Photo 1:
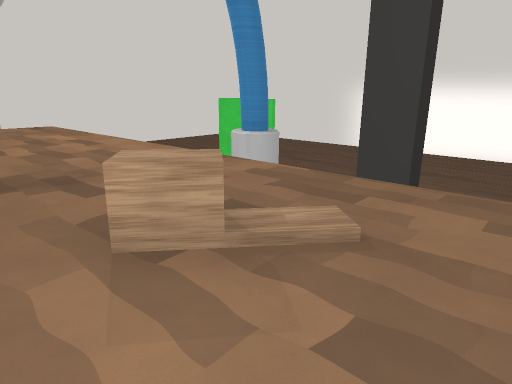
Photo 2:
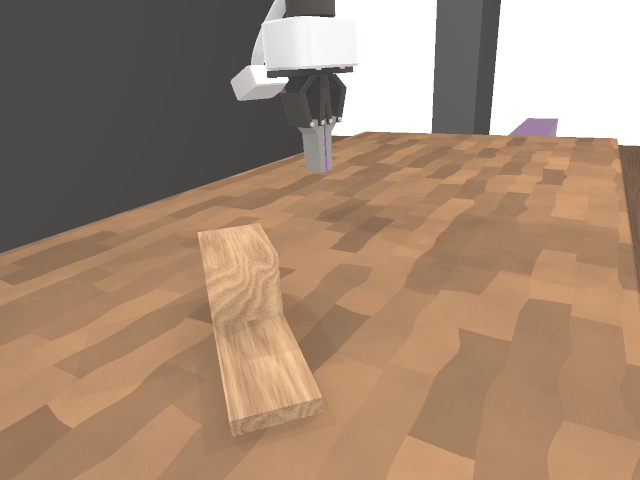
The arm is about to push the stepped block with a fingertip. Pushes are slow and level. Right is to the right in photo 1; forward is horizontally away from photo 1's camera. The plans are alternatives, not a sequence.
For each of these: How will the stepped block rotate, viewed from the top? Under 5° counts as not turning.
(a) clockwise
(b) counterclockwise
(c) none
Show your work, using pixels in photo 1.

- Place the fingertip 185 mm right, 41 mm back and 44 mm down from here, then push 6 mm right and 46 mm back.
Center of mass: (193, 202)
Path: (204, 196) to (203, 217)
Looking along the push, its line passes 6 mm left of the center of mass.
Pushing on the left turns it clockwise.
Answer: a

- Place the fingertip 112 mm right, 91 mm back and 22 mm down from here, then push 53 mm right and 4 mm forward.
Center of mass: (193, 202)
Path: (68, 183) to (159, 182)
Looking along the push, its line passes 1 mm right of the center of mass.
That leaves almost no lever to turn it.
Answer: c

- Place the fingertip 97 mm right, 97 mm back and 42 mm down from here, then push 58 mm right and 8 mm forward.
Center of mass: (193, 202)
Path: (42, 219) to (145, 215)
Looking along the push, its line passes 1 mm right of the center of mass.
That leaves almost no lever to turn it.
Answer: c
